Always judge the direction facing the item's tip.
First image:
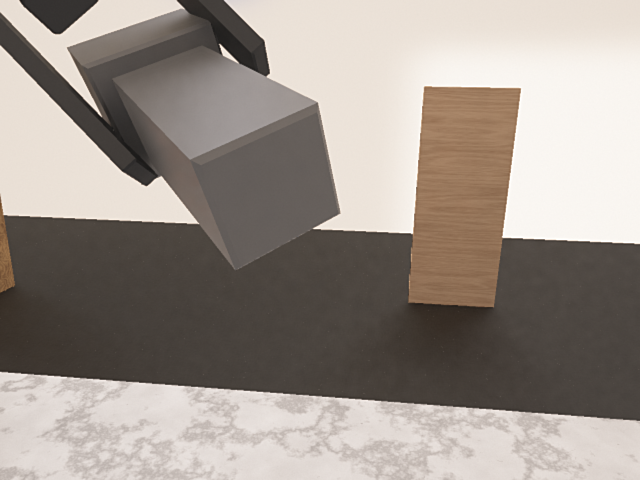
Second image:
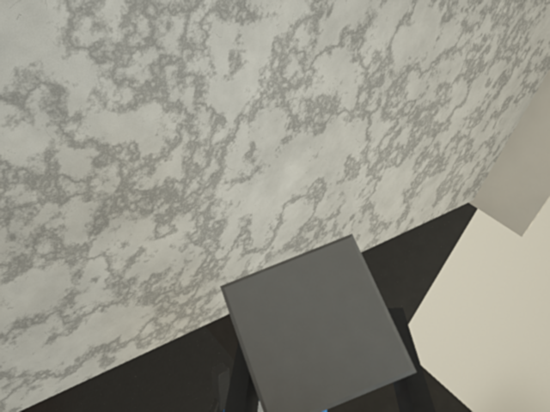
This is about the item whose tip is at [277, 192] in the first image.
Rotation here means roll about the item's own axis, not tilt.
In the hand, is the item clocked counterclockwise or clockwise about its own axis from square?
clockwise
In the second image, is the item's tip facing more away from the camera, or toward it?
away
